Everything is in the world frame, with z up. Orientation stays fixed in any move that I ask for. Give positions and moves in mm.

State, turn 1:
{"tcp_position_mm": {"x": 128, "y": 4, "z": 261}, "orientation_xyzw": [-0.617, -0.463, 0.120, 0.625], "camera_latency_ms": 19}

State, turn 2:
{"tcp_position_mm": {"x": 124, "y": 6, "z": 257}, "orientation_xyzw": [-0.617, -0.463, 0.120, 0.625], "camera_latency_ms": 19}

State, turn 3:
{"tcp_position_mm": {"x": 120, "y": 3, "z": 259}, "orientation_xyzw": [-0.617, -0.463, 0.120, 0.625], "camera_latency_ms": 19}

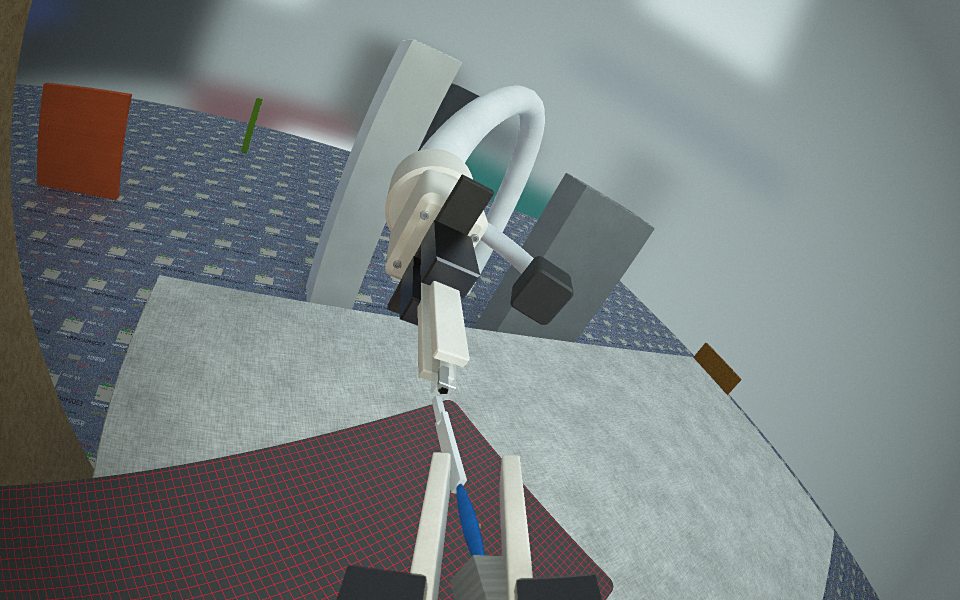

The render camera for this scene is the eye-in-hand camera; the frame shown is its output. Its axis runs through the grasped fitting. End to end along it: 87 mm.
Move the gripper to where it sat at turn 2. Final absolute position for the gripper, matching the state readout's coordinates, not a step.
{"x": 124, "y": 6, "z": 257}
